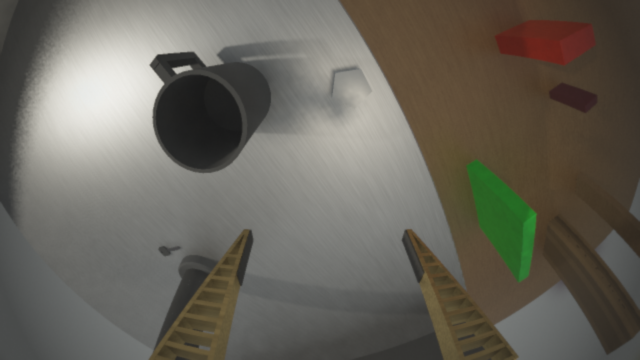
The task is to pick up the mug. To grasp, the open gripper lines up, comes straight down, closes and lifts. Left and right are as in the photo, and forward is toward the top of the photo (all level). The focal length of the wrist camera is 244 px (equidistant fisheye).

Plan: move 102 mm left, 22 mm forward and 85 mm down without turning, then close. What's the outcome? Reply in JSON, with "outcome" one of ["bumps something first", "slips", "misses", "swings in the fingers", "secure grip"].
{"outcome": "slips"}

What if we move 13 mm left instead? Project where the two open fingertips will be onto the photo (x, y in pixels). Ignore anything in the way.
(231, 234) and (381, 236)

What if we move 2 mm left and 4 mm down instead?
(250, 230) and (397, 230)

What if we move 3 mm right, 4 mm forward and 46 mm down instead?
(268, 188) and (389, 189)

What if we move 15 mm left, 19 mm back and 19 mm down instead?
(242, 236) and (370, 238)
